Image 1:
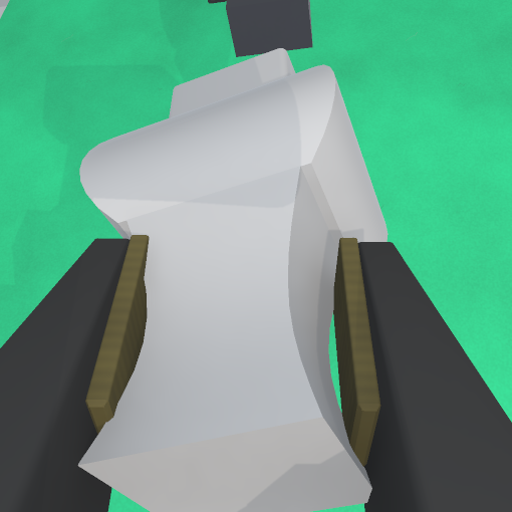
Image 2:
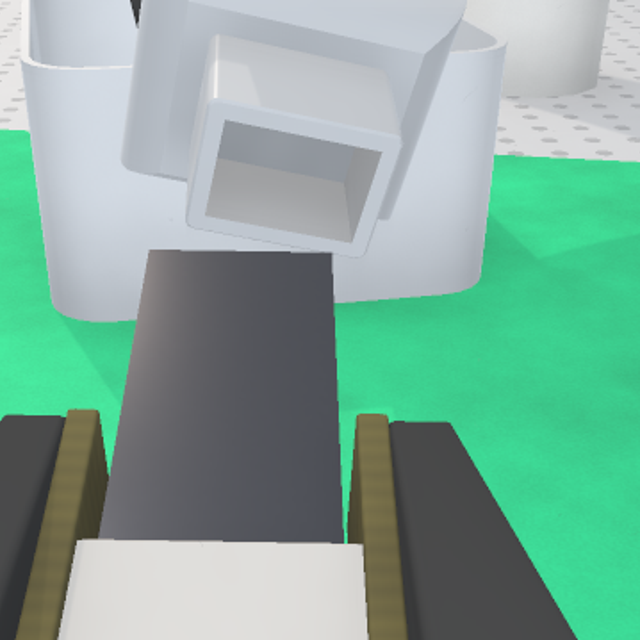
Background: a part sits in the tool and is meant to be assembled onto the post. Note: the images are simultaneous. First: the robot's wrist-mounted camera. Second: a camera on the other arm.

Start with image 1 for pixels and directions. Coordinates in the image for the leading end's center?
[244, 103]
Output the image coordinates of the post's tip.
[270, 28]
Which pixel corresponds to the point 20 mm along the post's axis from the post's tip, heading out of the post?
[268, 84]
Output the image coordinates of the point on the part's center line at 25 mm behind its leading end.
[243, 198]
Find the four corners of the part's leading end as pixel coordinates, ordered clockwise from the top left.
[171, 86], [284, 45], [314, 119], [209, 153]
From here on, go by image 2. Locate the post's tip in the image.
[241, 301]
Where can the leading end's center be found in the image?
[291, 184]
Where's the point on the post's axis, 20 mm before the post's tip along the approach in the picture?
[248, 188]
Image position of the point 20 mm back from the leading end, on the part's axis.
[285, 97]
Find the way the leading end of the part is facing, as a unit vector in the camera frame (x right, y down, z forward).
[0.03, 0.72, -0.69]
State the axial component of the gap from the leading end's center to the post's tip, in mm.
23.1
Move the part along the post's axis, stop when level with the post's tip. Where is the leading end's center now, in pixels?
[290, 313]
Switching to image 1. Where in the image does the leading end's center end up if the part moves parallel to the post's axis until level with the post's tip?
[249, 36]
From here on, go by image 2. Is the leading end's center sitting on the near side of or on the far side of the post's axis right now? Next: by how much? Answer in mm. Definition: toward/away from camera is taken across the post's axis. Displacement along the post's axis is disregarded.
1.1 mm to the far side
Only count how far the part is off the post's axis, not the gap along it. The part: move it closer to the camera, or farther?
Closer
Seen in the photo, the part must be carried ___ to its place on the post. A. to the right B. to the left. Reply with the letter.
B
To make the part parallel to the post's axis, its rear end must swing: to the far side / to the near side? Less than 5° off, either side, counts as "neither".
neither
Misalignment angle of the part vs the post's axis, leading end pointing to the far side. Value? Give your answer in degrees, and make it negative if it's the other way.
1
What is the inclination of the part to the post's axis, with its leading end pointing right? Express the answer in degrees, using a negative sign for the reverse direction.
2
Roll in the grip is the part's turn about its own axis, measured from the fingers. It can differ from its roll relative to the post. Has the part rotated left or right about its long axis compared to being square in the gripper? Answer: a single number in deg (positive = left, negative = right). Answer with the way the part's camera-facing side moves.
-21
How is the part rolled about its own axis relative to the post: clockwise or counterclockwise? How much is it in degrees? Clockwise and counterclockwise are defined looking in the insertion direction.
13° counterclockwise
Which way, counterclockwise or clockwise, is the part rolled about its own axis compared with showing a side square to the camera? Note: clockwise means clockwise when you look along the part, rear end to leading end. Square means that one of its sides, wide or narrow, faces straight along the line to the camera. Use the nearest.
Counterclockwise
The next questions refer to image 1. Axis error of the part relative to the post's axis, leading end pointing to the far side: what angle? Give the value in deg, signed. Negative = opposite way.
1
